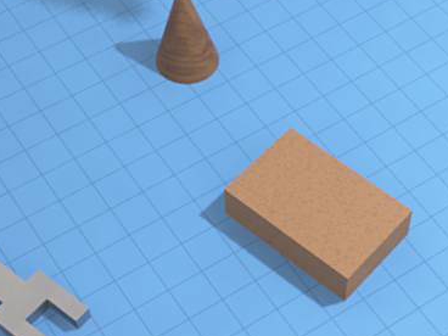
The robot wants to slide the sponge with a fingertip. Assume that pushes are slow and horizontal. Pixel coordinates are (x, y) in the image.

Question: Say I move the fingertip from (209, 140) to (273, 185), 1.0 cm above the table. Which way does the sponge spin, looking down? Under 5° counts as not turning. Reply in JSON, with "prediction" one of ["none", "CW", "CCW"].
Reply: {"prediction": "none"}

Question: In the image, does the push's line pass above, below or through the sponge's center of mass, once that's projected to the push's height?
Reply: Through it

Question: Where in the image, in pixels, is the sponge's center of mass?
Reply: (317, 211)

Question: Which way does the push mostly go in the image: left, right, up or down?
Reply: right
